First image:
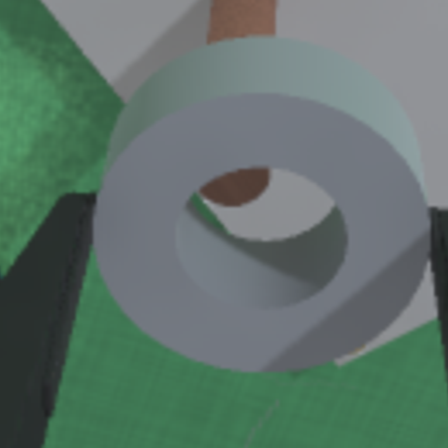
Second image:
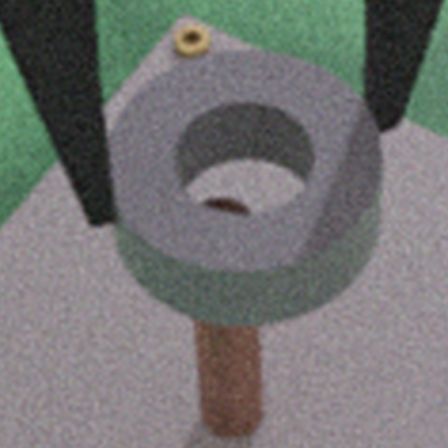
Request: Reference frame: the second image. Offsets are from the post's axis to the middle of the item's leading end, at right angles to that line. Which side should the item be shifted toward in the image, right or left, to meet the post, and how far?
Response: Left, 4 mm
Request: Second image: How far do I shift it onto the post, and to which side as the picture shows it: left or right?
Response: 4 mm to the left
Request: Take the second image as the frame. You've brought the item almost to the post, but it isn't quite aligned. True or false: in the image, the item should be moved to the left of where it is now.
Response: True
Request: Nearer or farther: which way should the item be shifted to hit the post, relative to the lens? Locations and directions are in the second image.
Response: Nearer
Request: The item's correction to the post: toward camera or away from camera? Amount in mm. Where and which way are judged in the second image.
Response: Toward camera, 1 mm.
